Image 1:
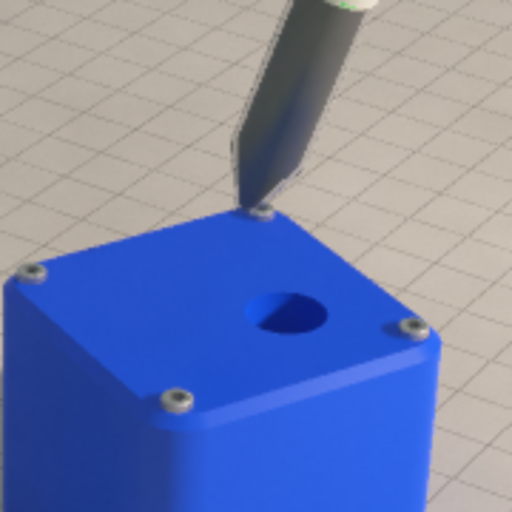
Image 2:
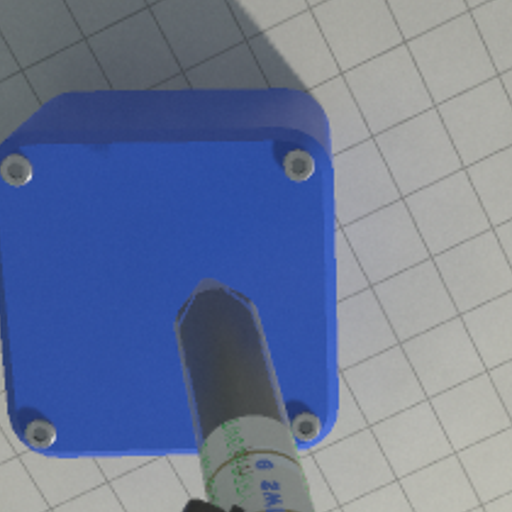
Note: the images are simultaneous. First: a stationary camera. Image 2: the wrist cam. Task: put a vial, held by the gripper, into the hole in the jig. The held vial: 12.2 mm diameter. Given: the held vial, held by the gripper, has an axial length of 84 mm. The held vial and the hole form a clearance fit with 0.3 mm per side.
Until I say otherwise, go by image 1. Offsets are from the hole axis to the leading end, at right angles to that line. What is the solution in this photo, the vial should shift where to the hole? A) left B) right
B

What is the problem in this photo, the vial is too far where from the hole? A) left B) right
A

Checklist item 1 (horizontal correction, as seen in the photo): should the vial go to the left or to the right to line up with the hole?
Right

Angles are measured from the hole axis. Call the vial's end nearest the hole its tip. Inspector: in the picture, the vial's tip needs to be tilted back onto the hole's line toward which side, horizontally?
Right

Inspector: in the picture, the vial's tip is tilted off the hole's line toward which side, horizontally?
Left

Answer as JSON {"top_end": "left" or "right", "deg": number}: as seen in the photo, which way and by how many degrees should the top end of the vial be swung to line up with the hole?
{"top_end": "left", "deg": 17}

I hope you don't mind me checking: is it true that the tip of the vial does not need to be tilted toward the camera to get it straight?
No

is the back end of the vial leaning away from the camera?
no

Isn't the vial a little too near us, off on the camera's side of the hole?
No
